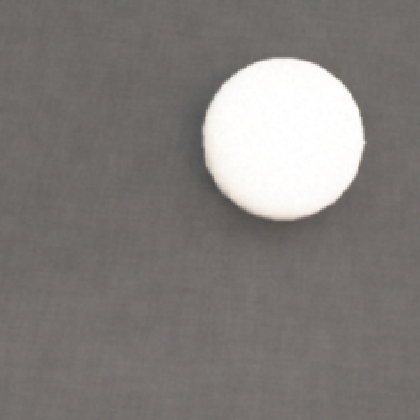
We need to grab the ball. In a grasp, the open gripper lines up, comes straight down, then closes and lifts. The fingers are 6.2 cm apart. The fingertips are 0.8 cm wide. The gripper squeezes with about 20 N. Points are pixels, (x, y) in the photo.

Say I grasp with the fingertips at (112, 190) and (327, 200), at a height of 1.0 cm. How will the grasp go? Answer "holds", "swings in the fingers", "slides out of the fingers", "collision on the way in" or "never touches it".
collision on the way in
